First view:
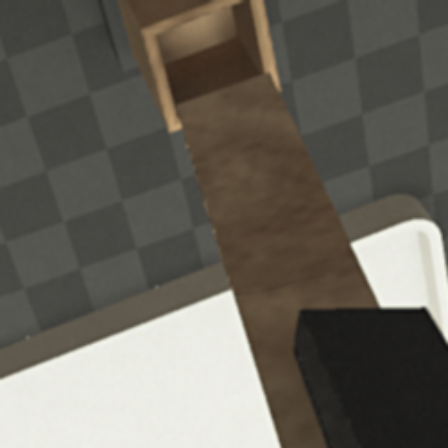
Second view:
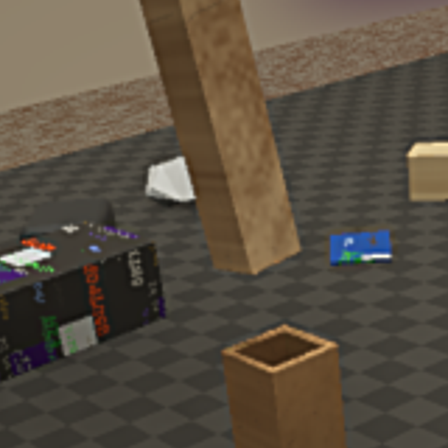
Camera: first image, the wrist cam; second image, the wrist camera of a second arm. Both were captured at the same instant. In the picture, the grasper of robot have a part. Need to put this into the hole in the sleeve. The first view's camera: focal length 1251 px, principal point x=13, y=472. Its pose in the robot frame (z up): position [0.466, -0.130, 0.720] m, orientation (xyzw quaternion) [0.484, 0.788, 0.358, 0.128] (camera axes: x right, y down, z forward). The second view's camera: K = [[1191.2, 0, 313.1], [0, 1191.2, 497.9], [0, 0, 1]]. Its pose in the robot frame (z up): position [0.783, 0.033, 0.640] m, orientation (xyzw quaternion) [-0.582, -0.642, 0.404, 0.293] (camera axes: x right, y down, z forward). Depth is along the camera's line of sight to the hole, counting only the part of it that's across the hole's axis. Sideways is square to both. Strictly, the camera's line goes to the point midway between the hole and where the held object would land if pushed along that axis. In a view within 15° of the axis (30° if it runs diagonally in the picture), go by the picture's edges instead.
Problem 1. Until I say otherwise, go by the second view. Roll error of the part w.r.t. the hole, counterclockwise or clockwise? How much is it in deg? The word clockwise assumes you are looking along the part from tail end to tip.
1° counterclockwise
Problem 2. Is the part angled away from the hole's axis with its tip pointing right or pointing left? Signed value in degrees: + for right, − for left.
8
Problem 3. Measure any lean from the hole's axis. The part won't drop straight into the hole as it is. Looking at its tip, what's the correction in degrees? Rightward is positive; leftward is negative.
-8°
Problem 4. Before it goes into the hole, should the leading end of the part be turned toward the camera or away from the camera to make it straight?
away
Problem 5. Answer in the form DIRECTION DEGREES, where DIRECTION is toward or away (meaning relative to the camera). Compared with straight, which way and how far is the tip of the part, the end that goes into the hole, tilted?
toward 2
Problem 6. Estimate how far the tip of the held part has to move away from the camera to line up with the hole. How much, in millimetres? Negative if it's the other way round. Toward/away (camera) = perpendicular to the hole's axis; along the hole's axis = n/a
1.1
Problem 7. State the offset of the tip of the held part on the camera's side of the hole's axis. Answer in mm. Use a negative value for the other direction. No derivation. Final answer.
1.1
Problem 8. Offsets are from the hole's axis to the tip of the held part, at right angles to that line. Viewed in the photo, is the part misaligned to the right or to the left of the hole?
Left
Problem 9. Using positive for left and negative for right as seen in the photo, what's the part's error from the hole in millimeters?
+2.6 mm
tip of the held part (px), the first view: x=233, y=131
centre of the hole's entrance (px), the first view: x=213, y=62
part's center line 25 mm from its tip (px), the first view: x=262, y=207
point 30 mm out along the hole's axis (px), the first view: x=264, y=152
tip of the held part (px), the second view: x=257, y=260
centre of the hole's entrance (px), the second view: x=278, y=346
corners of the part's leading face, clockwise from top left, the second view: x=214, y=269, x=262, y=246, x=301, y=251, x=252, y=275
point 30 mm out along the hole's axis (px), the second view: x=264, y=227
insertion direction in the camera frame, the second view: [0.09, 0.86, 0.50]
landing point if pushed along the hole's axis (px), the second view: x=268, y=349
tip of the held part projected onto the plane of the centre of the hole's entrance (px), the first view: x=197, y=64
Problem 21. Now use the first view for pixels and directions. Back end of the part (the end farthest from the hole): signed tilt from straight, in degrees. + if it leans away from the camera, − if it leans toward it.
-7°
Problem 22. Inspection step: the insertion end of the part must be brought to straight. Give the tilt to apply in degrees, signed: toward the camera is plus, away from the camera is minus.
7°
